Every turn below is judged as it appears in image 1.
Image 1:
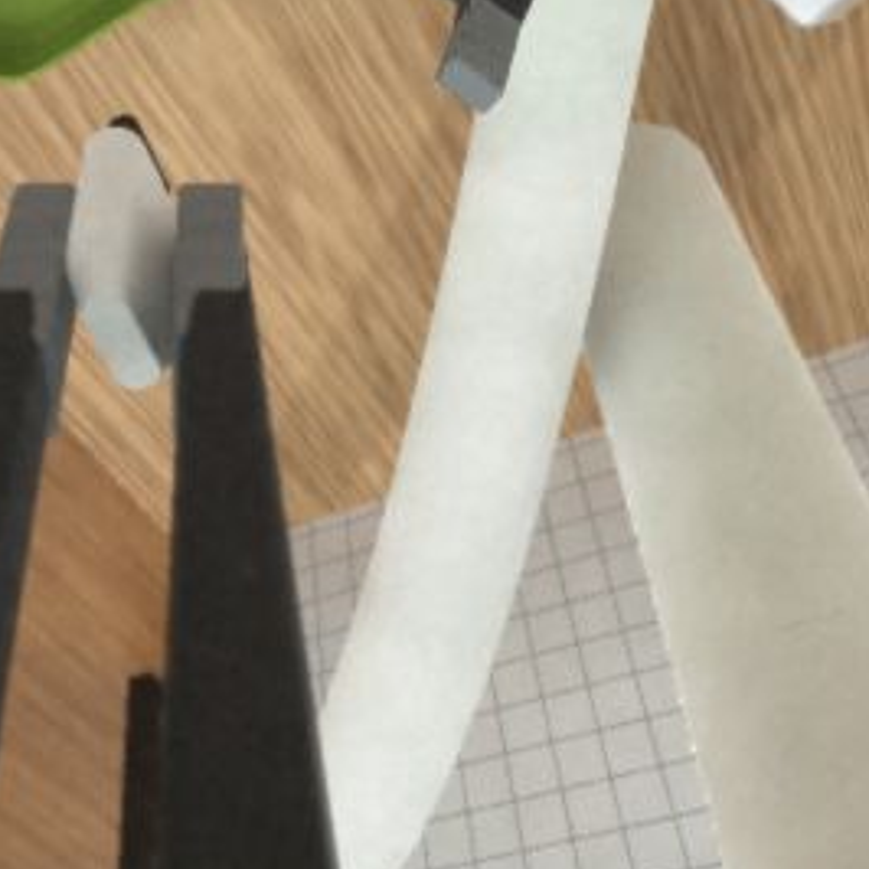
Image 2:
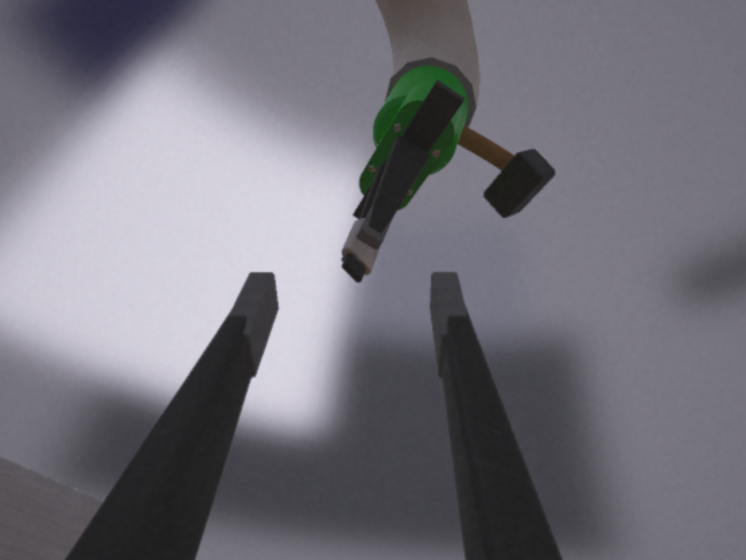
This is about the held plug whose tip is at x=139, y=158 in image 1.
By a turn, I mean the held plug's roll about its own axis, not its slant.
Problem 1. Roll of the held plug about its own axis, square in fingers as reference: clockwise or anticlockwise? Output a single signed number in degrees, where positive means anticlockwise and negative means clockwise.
22
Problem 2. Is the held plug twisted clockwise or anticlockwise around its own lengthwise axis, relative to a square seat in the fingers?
anticlockwise
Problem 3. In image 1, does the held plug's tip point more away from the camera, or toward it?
away
